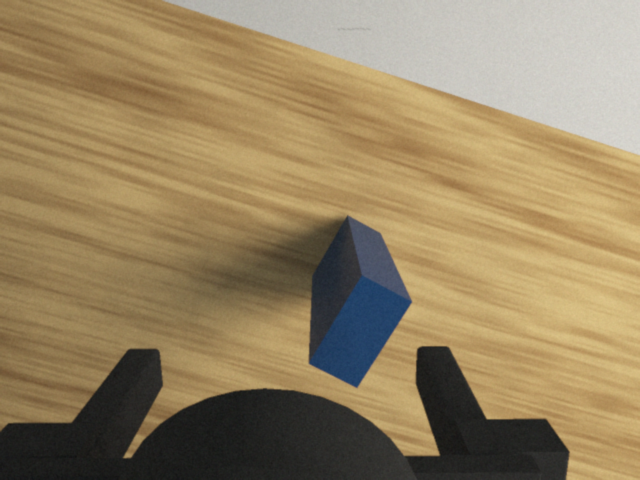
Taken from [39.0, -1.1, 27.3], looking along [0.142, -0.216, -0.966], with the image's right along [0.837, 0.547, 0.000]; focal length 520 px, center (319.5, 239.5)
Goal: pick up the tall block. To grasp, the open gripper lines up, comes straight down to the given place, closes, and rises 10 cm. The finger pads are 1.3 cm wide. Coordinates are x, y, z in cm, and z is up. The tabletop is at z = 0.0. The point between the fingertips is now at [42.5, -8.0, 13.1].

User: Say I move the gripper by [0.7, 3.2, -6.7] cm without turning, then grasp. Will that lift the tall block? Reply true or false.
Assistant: false
